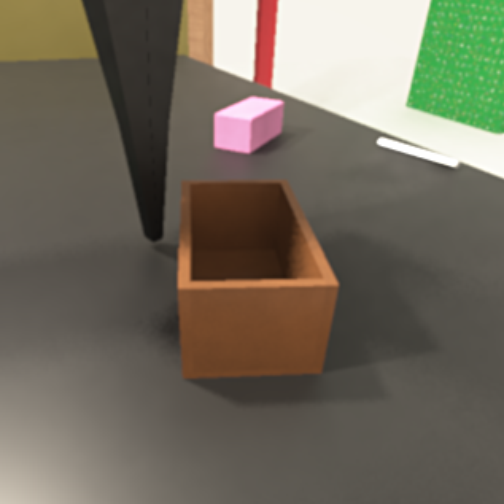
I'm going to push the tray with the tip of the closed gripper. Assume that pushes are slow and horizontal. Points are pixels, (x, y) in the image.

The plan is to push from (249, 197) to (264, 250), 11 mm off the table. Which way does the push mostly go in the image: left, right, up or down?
down

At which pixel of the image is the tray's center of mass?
(242, 271)

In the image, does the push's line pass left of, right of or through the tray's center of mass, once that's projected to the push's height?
Right of it

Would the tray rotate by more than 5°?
Yes
